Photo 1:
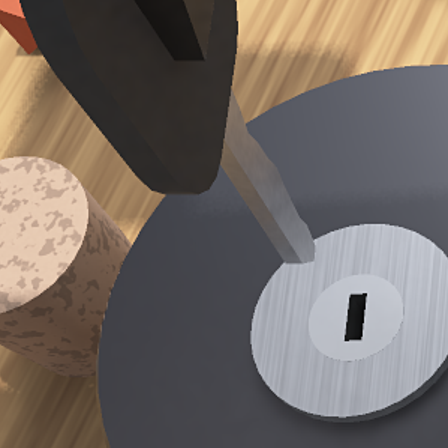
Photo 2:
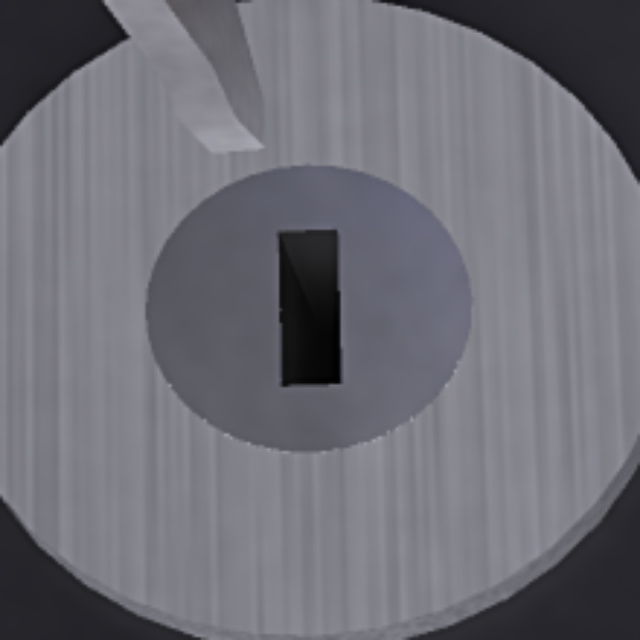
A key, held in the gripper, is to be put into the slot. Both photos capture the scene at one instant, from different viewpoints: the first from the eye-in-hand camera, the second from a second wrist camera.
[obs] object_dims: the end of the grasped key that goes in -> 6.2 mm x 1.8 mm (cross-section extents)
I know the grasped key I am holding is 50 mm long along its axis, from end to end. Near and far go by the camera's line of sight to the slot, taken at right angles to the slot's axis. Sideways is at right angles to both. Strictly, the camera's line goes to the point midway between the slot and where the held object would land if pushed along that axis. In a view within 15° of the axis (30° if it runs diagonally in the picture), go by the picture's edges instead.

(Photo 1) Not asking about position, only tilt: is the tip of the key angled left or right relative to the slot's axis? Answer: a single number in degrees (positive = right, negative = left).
-4
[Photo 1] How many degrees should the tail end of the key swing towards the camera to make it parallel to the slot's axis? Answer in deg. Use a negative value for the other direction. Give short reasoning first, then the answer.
Tip at (306,253)
20 mm back along its center line: (233,135)
If it were straight, that would be at (211,128)
The difference has a component of 16.9 px closer to the camera
At about 8.17 px/mm, that's 16.9 / 8.17 = 2.1 mm
Its tail end leans asin(2.1 / 20) = 6° that way, so its tip points farther from the camera
Answer: -6
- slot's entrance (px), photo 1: (355,317)
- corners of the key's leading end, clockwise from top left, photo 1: (299,246), (315,246), (314,261), (297,261)
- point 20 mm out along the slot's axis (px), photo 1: (279,216)
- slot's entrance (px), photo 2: (310,307)
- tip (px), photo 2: (238,127)
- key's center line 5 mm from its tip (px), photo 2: (187,43)
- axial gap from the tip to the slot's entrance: 13.2 mm
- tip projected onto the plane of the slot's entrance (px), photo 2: (314,309)
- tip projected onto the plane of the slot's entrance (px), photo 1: (354,316)
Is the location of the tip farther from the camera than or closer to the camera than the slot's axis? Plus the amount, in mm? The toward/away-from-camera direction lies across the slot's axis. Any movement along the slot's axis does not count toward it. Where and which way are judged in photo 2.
closer, 0.2 mm
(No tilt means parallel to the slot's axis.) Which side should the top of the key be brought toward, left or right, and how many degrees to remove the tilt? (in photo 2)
Right, 5°
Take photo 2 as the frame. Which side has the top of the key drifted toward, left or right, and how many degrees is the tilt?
Left, 5°
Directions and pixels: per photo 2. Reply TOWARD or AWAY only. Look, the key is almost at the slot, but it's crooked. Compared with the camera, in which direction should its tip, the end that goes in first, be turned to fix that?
AWAY
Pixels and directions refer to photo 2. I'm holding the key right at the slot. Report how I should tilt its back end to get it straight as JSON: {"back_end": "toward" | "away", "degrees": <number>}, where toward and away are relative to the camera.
{"back_end": "toward", "degrees": 5}
